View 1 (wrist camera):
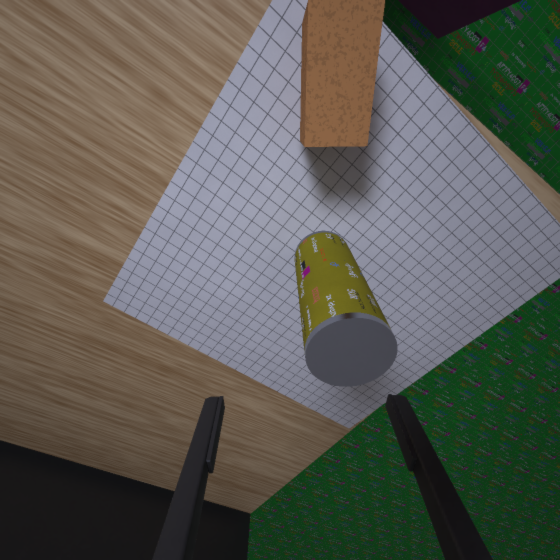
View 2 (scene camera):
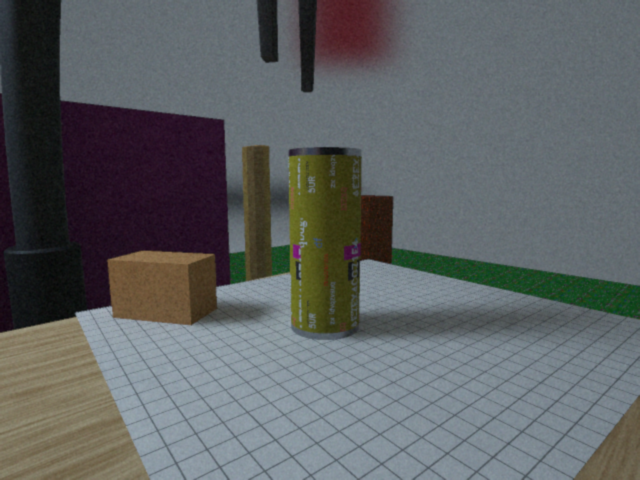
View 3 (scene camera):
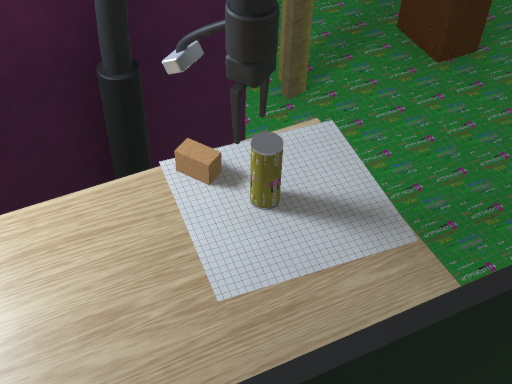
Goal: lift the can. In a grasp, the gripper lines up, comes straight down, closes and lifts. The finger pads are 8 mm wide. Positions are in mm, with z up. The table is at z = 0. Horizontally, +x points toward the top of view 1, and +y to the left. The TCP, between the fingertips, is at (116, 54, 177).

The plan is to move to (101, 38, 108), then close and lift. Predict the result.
A finger hits the can on the way in.

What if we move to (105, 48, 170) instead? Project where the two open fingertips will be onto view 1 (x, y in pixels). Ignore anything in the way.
(242, 404) and (391, 402)

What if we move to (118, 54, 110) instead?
(241, 308) and (352, 306)
